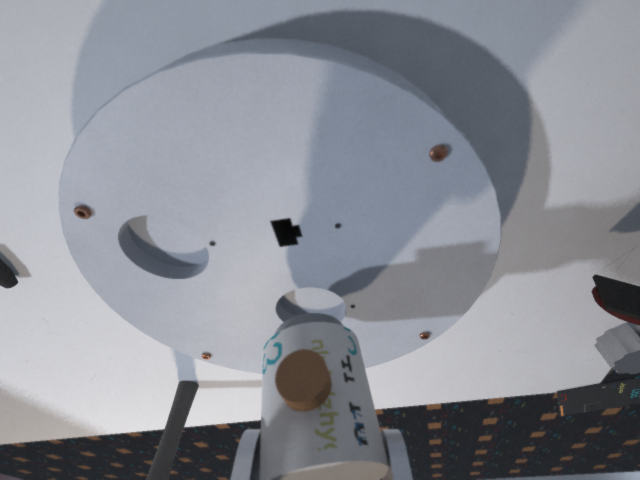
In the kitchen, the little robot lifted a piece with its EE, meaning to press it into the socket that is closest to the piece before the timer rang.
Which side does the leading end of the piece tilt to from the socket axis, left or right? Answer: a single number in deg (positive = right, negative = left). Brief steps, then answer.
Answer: Leading end at (309, 333)
30 mm back along its center line: (318, 416)
If it were straight, that would be at (306, 417)
The difference has a component of 11.9 px right
At about 3.14 px/mm, that's 11.9 / 3.14 = 3.8 mm
Its tail end leans asin(3.8 / 30) = 7° that way, so its leading end points left
Answer: -7
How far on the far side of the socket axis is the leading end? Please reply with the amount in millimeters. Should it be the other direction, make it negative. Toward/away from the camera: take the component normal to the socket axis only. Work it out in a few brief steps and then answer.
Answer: Leading end at (309, 333), socket at (311, 310)
Gap along the axis ≈ 15.0 mm
Pushed straight in, it lands at (310, 303)
Its miss has a component of 7.6 px towards the camera
Scale that way ≈ 1.4 px/mm
Offset = 7.6 / 1.4 = 5.4 mm
Answer: -5.4
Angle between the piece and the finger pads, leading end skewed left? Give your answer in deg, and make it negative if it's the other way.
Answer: +7
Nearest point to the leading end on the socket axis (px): (310, 341)
